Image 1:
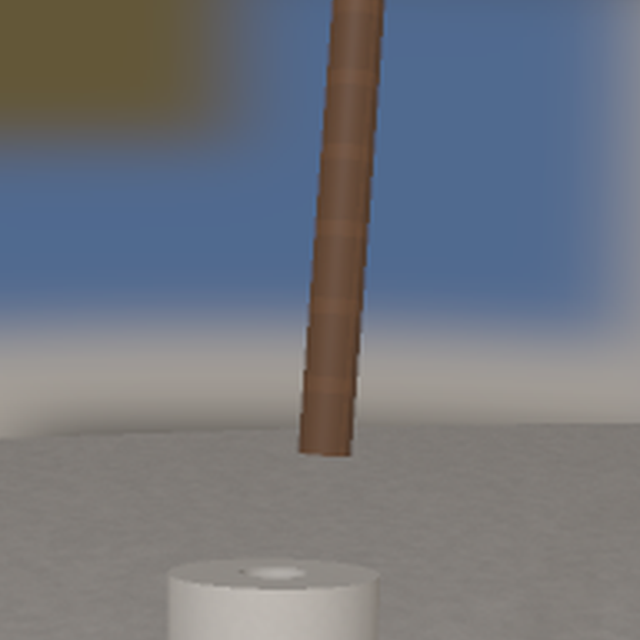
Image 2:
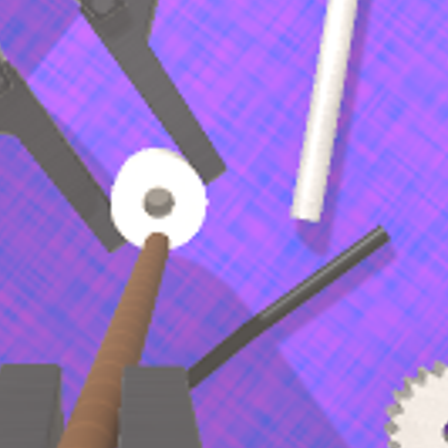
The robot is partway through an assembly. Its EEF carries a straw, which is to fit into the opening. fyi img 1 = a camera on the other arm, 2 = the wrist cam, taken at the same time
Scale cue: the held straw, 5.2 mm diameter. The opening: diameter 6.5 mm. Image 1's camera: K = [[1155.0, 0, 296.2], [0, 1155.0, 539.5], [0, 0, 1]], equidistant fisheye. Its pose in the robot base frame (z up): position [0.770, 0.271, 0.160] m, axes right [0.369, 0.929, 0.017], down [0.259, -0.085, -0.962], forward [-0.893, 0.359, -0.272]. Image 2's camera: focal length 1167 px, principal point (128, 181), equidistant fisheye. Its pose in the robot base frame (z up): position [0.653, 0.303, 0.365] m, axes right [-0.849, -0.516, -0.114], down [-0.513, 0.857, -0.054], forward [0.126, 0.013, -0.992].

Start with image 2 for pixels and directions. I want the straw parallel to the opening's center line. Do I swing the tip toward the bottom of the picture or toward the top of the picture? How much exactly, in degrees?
1° down

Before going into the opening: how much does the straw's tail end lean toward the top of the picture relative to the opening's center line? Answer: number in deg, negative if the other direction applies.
-1

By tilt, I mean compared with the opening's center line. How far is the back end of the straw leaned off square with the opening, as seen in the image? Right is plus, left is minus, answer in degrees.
-3°

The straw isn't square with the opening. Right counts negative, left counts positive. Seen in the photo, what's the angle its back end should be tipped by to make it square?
-3°

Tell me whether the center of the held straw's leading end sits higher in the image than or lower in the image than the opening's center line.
lower

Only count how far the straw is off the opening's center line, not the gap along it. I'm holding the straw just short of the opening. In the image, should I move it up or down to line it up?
up

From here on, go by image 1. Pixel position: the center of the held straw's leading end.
(324, 454)

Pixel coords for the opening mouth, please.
(274, 572)

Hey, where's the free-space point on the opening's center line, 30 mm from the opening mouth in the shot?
(279, 246)

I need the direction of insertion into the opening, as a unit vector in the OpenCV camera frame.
[-0.02, 0.99, 0.12]

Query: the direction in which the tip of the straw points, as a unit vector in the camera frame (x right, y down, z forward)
[-0.08, 0.99, 0.13]

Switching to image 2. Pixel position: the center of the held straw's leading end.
(157, 244)

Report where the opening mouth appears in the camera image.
(158, 202)

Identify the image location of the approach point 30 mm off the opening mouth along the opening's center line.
(159, 218)

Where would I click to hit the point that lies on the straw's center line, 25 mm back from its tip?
(150, 265)

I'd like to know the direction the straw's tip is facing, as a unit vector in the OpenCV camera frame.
[0.07, -0.09, 0.99]

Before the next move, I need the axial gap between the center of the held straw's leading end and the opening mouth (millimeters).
10.7

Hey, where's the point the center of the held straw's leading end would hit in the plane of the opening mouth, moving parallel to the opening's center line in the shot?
(157, 238)

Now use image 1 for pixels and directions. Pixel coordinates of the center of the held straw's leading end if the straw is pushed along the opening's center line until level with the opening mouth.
(322, 565)

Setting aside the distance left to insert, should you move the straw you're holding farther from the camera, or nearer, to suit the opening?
Nearer

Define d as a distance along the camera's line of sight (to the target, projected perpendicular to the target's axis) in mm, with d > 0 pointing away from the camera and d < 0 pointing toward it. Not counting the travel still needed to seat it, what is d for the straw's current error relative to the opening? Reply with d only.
5.6

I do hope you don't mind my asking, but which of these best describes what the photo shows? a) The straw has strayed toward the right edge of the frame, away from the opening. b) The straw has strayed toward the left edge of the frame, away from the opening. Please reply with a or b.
a

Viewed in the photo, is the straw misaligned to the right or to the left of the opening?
Right
